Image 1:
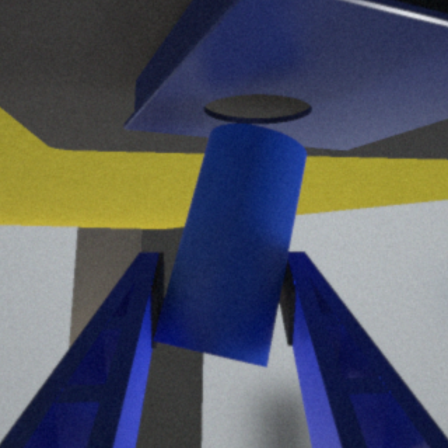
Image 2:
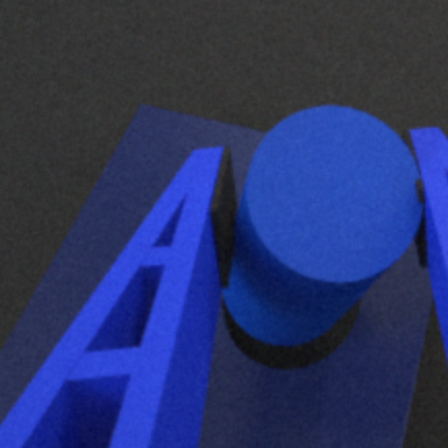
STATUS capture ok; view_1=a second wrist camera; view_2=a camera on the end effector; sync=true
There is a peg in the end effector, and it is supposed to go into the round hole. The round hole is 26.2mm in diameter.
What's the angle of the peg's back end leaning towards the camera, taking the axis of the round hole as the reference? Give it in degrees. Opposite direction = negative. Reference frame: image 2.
12

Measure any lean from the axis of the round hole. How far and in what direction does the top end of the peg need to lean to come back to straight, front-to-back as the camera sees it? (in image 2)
12° away from the camera

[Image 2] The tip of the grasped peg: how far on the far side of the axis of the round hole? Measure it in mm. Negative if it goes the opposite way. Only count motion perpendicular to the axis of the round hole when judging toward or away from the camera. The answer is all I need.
0.4

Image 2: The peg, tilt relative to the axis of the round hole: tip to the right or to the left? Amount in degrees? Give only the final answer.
left, 11 degrees

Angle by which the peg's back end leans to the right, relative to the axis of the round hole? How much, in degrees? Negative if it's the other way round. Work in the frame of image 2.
11
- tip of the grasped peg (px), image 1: [257, 146]
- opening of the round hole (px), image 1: [258, 110]
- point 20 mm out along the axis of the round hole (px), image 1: [258, 193]
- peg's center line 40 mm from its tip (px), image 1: [217, 321]
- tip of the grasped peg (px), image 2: [287, 274]
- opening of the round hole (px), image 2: [291, 294]
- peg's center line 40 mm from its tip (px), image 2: [327, 203]
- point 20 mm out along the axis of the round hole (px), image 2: [281, 249]
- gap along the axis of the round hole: 8.7 mm
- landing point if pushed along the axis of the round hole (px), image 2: [292, 292]
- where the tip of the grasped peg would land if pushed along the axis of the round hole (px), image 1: [257, 111]
